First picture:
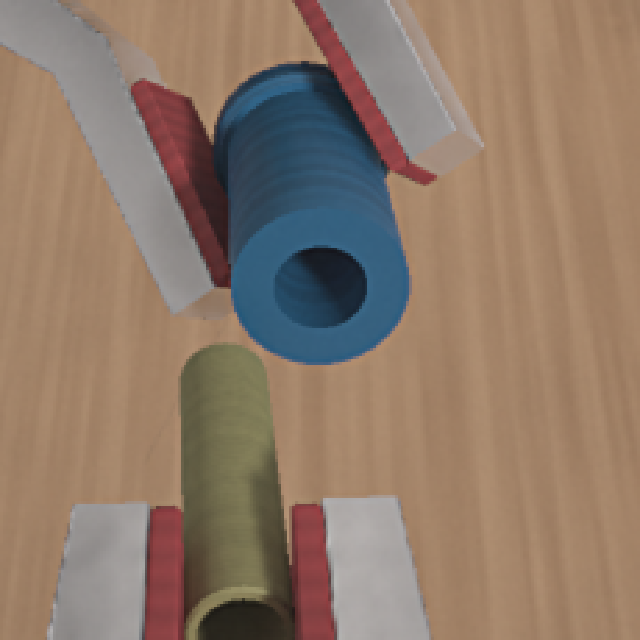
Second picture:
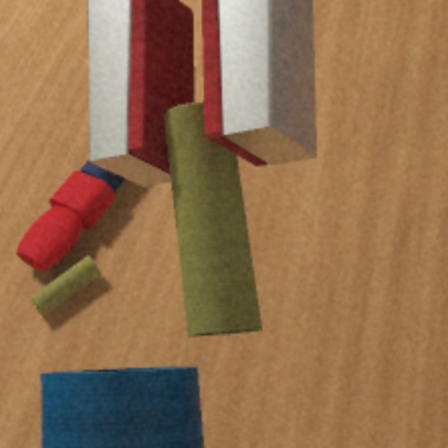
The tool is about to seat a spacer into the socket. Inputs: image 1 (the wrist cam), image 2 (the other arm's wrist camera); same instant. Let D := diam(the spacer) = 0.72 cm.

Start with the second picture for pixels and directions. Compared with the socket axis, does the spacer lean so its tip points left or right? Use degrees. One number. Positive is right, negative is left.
1.8
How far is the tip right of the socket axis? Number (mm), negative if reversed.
10
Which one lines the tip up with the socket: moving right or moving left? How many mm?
10 mm left
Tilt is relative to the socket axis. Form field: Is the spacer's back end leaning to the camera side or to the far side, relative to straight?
The back end leans 1.6° to the far side.
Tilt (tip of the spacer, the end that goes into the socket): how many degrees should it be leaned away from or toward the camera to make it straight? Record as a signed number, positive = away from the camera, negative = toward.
1.6°
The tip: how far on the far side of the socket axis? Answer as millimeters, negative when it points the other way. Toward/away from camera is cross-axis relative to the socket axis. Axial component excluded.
1
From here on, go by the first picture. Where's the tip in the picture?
[223, 380]
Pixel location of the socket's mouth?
[320, 287]
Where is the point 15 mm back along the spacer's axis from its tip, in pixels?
[234, 537]
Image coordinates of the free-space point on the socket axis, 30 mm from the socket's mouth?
[366, 621]
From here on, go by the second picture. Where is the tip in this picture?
[224, 332]
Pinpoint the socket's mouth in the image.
[119, 370]
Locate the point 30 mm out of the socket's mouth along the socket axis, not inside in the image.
[105, 68]
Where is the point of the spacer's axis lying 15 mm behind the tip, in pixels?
[205, 178]
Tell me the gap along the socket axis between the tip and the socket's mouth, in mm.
3
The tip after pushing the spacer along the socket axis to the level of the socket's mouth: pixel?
[227, 365]
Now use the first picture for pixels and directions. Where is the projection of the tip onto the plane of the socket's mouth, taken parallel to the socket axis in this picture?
[223, 356]
